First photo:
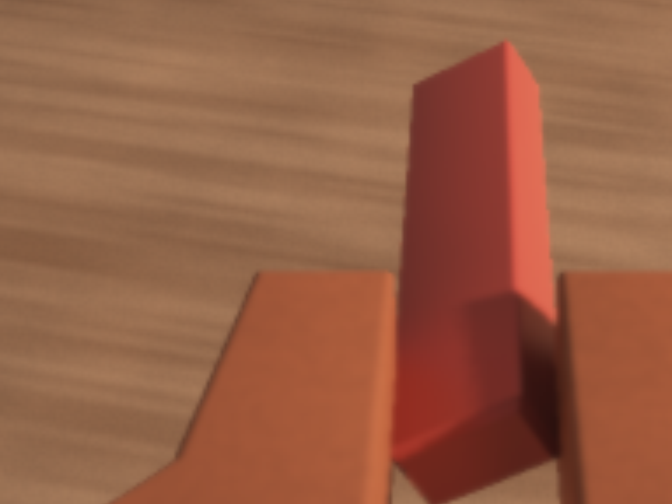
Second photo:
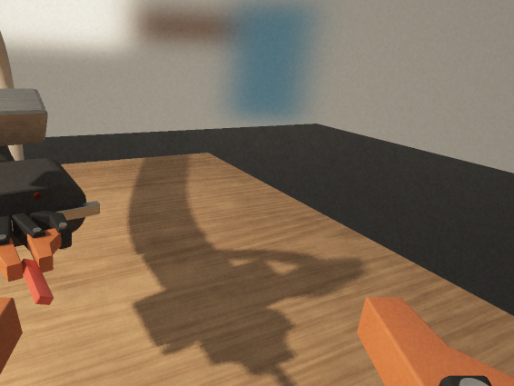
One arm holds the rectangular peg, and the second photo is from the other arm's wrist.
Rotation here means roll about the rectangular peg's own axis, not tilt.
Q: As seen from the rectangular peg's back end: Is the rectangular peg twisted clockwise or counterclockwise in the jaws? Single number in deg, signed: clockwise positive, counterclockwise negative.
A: -29
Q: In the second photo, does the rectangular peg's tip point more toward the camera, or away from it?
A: toward
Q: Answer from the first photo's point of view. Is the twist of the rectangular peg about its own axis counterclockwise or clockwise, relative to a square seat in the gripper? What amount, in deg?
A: counterclockwise, 29 degrees
